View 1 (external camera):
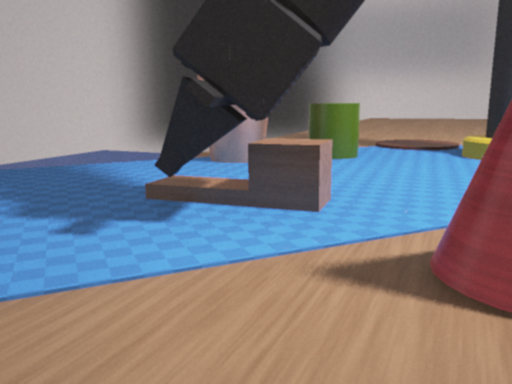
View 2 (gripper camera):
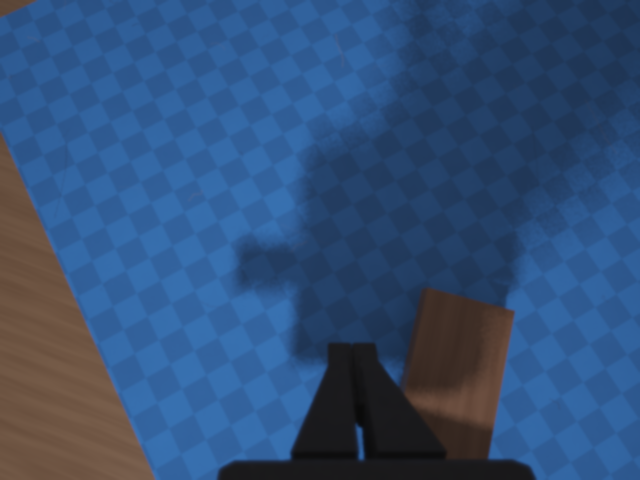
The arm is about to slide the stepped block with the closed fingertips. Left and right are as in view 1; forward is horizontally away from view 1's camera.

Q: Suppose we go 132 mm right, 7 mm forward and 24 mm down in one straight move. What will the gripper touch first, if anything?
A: The stepped block
